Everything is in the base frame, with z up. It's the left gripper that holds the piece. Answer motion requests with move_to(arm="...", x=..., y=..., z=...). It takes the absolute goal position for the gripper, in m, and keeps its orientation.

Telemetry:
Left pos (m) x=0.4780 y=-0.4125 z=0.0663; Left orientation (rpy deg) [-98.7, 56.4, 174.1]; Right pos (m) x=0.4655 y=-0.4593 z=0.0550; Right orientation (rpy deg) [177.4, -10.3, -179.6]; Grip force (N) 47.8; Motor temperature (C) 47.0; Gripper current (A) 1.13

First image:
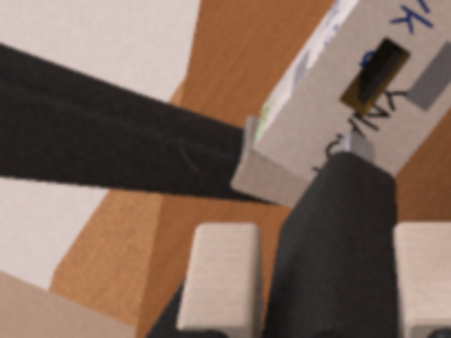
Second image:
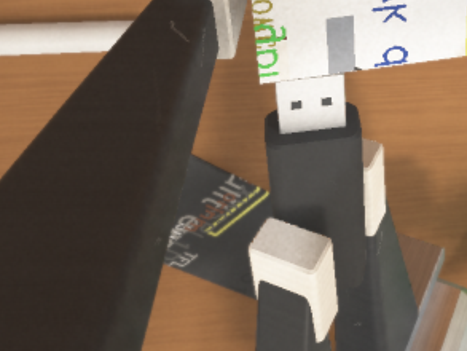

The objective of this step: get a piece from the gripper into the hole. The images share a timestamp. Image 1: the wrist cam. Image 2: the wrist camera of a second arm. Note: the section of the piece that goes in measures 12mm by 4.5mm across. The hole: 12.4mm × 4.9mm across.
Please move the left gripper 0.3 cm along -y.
move_to(arm="left", x=0.4780, y=-0.4155, z=0.0663)
